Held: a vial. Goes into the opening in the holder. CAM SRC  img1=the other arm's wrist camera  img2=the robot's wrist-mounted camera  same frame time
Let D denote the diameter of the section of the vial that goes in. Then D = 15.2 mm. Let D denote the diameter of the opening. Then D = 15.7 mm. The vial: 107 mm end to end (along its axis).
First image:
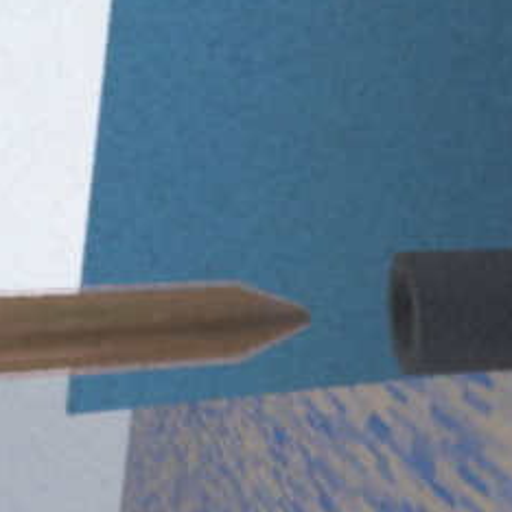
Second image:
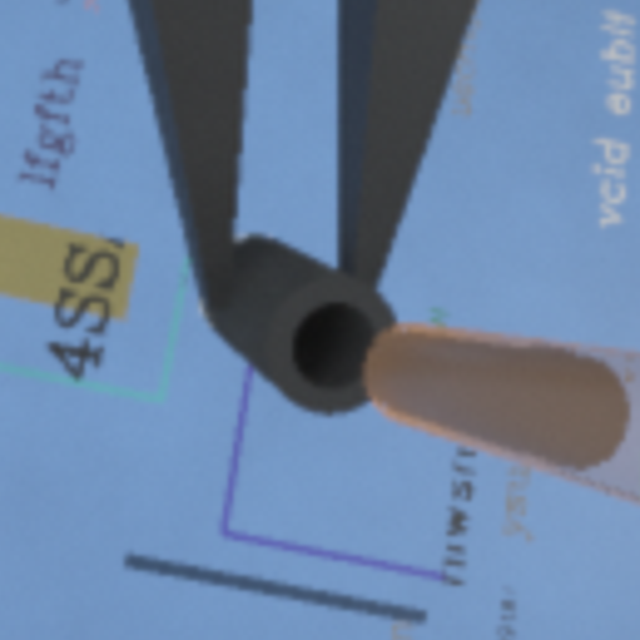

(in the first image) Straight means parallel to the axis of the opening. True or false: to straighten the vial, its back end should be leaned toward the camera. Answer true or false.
false
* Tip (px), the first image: [307, 316]
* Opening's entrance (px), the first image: [402, 311]
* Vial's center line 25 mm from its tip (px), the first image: [177, 324]
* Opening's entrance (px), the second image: [334, 346]
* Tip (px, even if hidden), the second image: [377, 365]
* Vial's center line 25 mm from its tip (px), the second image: [445, 381]
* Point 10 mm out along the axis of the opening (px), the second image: [354, 360]
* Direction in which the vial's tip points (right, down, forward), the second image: [-0.22, 0.07, 0.97]
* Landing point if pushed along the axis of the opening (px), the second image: [335, 337]
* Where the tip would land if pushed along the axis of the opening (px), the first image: [404, 313]
